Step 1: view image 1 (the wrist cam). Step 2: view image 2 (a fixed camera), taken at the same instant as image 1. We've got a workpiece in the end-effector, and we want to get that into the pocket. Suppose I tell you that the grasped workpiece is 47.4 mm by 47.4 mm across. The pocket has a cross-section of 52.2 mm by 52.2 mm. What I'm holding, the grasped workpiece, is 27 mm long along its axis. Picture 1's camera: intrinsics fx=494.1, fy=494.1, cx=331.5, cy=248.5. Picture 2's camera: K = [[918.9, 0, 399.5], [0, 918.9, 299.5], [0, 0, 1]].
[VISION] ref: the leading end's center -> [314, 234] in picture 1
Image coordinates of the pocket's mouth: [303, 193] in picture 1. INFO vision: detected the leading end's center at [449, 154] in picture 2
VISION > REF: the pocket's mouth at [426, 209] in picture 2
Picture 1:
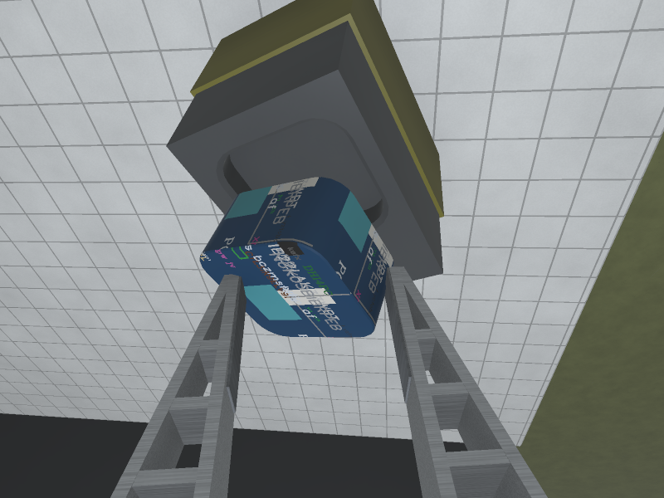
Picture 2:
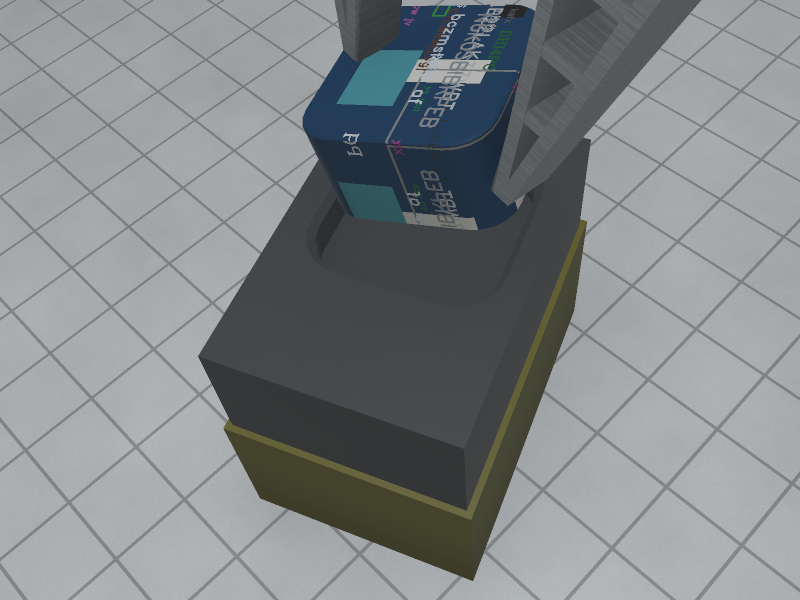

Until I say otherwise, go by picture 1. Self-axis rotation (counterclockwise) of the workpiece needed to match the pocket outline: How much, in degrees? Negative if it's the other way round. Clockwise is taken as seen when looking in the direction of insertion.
-1

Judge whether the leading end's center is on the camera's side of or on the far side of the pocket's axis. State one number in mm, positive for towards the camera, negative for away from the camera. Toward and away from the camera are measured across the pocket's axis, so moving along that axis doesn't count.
4.2

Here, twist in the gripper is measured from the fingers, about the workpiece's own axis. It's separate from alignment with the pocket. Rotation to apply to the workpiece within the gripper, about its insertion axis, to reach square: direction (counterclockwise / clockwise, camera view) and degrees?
clockwise, 30°

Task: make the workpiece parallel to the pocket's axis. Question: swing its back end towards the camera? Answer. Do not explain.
yes

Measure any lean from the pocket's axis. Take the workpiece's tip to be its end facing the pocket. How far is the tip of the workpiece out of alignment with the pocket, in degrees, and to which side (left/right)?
11 degrees, right

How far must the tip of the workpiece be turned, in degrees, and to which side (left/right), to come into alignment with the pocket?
11 degrees, left

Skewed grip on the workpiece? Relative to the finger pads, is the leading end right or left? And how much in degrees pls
right, 21°
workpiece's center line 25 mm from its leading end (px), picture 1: [288, 292]
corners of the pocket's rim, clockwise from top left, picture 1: [208, 163], [332, 113], [392, 221], [281, 253]
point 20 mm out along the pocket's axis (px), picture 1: [295, 229]
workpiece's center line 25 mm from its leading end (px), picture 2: [421, 74]
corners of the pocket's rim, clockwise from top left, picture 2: [376, 121], [548, 164], [484, 311], [298, 255]
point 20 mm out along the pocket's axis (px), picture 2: [422, 158]
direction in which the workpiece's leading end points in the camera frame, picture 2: [0.29, 0.61, 0.74]
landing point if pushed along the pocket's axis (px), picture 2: [452, 218]
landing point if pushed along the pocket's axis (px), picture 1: [322, 188]

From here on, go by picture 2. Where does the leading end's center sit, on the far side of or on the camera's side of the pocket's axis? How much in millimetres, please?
camera's side, 3.9 mm

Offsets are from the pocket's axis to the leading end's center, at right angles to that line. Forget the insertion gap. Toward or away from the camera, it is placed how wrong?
Too much toward the camera
